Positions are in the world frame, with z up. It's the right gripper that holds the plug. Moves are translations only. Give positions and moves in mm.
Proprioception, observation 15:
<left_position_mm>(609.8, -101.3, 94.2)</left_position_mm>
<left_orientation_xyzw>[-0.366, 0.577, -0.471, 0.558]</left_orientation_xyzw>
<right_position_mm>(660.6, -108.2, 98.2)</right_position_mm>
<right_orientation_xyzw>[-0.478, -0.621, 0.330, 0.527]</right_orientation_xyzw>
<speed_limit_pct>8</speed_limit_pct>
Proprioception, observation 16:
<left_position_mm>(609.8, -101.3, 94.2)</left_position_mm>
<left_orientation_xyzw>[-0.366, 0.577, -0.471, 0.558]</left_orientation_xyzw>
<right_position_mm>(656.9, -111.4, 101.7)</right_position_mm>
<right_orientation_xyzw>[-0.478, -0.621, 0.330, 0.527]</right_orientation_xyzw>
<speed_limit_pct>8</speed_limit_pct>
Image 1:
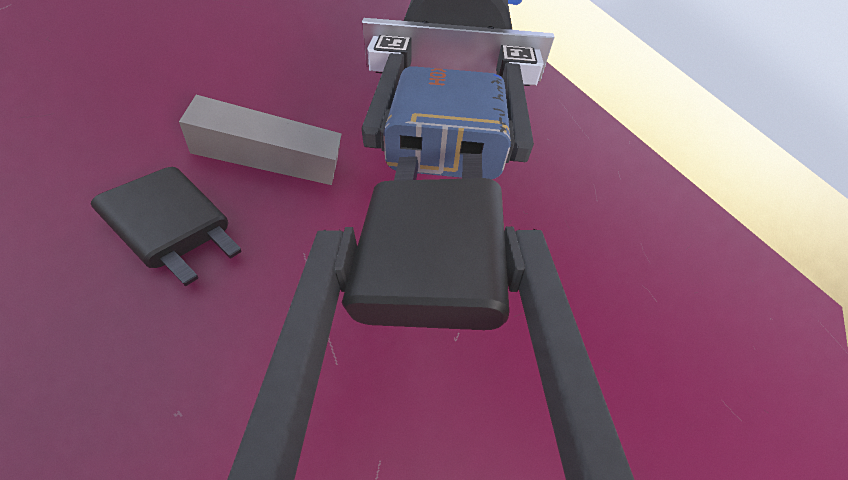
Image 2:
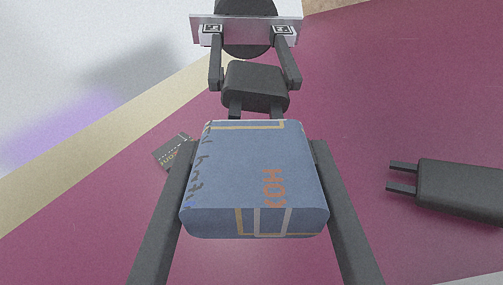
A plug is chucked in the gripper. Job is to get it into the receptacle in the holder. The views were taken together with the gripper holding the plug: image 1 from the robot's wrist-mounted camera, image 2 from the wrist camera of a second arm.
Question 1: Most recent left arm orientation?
[-0.366, 0.577, -0.471, 0.558]
